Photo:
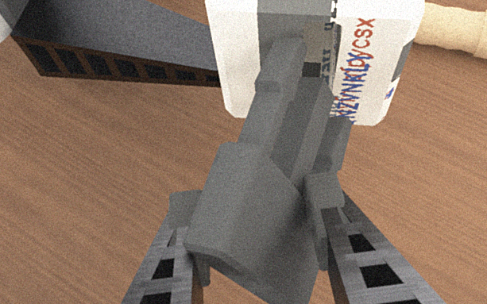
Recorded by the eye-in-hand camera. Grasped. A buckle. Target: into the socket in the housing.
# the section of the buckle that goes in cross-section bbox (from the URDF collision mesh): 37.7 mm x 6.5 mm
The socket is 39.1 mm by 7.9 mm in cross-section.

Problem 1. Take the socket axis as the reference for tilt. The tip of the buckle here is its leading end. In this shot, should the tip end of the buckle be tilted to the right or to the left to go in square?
It should be tilted to the left.
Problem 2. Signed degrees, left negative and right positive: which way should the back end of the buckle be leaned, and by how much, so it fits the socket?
+13°
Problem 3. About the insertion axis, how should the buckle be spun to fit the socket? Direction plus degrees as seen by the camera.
CW 25°
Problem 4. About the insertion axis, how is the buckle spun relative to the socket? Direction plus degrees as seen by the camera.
CCW 25°
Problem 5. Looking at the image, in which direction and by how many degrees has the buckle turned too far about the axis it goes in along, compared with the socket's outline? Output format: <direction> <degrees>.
counterclockwise 25
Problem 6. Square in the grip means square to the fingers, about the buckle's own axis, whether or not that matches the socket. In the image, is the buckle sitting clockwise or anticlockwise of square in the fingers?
anticlockwise
